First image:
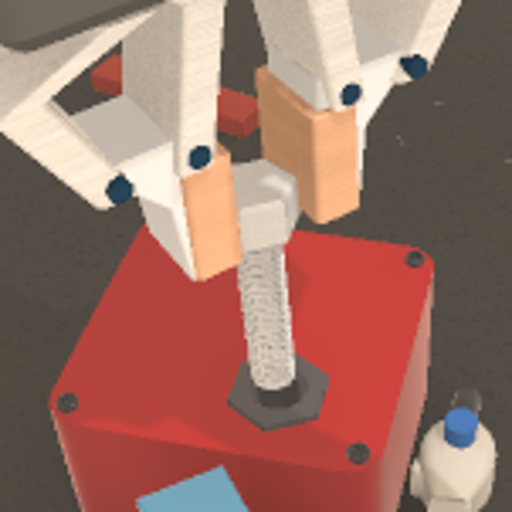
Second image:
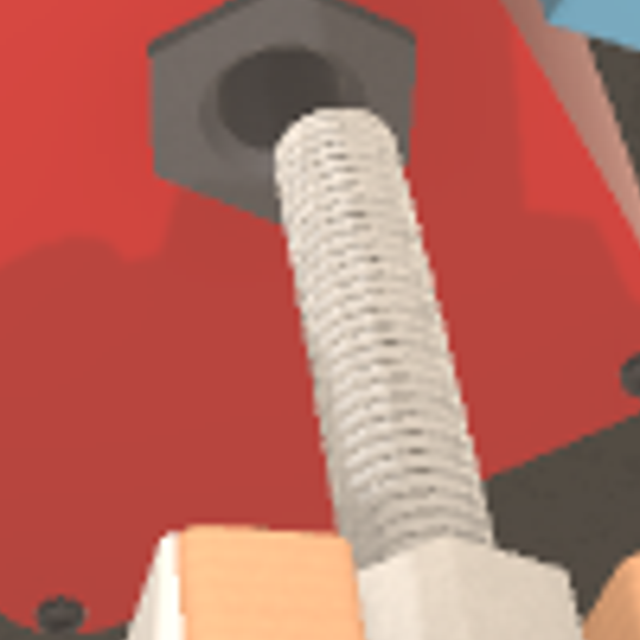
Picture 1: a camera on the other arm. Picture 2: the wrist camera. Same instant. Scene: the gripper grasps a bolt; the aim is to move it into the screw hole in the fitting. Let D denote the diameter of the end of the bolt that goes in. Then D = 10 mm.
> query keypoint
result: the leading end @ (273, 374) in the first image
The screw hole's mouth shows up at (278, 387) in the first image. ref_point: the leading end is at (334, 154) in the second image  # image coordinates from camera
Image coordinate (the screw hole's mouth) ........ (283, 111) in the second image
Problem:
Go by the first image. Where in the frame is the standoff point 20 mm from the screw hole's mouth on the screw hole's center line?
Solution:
(273, 325)
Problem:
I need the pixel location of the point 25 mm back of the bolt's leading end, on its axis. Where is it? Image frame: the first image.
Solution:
(264, 294)
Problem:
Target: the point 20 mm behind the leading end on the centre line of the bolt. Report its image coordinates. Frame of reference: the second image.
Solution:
(375, 338)
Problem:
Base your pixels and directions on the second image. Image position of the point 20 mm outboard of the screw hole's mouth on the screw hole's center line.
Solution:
(308, 280)
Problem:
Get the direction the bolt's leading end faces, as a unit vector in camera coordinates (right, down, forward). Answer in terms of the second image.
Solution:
[0.03, -0.67, 0.74]
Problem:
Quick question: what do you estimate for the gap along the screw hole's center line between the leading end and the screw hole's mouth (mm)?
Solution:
8.5 mm
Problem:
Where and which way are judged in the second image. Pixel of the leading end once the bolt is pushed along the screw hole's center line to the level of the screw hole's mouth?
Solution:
(322, 87)
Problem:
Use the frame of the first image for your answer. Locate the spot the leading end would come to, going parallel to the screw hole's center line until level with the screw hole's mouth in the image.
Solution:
(275, 400)
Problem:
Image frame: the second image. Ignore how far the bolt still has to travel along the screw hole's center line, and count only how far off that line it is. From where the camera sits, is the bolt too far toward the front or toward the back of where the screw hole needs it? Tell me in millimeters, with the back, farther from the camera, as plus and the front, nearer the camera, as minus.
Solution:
-1.8 mm
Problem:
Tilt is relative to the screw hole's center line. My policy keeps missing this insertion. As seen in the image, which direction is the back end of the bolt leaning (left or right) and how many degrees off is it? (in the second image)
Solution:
Right, 2 degrees
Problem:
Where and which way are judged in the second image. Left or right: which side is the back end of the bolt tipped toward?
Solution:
Right
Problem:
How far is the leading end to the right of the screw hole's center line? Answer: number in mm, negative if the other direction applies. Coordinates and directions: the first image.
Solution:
-0.8
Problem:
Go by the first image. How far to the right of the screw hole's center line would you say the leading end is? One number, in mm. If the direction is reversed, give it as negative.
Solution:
-0.8
